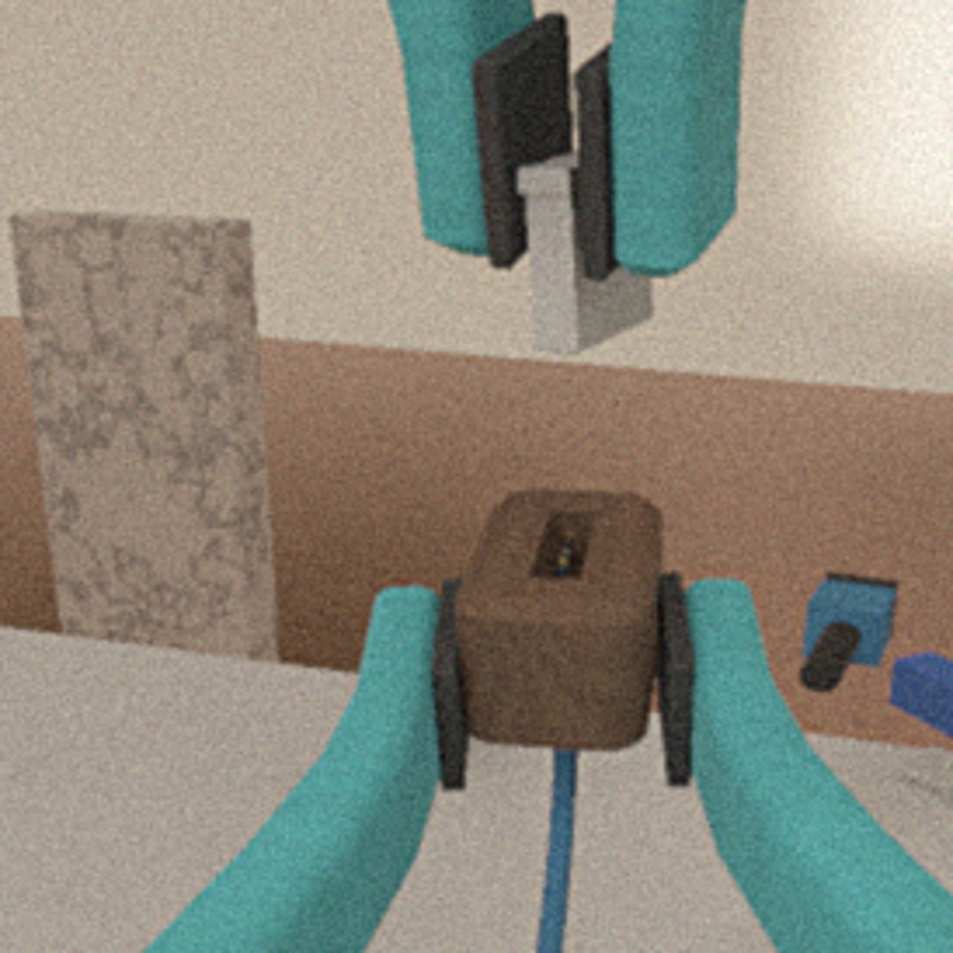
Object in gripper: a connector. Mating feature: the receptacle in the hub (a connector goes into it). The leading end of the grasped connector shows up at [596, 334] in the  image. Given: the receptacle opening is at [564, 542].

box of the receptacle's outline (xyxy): [528, 509, 596, 579]
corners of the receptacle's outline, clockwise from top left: [549, 509], [596, 511], [580, 579], [528, 577]
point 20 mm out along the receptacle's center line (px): [560, 351]
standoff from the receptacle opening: 20.7 mm
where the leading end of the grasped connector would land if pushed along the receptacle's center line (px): [597, 531]

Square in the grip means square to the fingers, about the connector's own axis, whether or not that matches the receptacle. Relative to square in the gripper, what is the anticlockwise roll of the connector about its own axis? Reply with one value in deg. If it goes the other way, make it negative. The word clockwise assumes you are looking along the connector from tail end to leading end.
-7.1

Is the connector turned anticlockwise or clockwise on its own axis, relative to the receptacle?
clockwise

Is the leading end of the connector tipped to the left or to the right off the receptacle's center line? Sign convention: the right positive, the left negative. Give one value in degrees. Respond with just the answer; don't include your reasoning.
1.6

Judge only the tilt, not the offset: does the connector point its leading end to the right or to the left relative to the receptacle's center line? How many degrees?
1.6° right

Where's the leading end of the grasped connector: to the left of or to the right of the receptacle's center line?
right

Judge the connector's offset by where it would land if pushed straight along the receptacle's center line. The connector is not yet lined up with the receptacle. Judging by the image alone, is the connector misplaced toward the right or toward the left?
Toward the right

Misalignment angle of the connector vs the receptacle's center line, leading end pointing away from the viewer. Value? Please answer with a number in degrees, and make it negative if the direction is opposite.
-4.6

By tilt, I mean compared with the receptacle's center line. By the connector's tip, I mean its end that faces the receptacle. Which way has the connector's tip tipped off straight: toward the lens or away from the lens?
Toward the lens, by 4.6°.

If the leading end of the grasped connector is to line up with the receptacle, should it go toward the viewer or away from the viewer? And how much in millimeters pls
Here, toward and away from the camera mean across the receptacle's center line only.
2.5 mm toward

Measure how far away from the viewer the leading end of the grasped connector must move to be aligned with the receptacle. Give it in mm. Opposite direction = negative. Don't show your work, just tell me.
-2.5

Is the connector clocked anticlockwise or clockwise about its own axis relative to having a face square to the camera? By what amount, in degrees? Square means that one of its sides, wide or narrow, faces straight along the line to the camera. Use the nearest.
29.6° clockwise
